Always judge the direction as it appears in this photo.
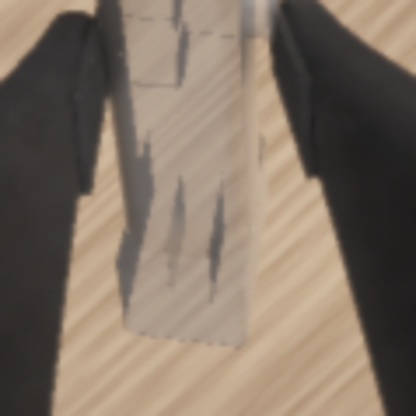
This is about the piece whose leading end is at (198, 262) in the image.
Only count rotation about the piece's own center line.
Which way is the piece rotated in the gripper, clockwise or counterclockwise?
clockwise
